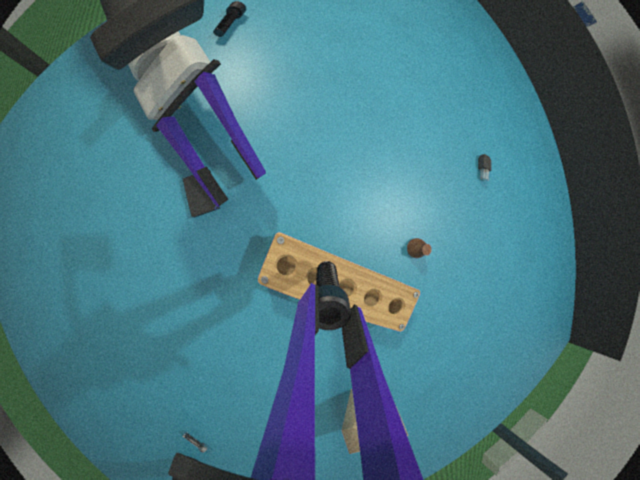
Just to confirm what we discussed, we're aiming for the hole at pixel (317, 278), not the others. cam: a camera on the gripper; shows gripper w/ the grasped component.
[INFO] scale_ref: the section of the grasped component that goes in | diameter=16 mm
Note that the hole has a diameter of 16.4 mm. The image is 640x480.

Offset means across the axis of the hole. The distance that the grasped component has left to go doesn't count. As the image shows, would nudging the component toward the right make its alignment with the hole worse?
Yes
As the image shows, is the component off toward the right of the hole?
Yes
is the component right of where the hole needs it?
yes
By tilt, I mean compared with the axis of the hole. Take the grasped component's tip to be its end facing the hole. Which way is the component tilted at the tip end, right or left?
Right
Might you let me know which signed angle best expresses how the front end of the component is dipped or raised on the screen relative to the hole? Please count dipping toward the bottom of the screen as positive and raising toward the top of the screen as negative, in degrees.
-16.6°
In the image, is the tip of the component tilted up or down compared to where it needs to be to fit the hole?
up
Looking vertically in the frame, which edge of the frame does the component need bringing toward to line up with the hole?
The bottom edge
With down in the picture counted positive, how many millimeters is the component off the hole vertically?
-11.2 mm
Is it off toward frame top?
Yes
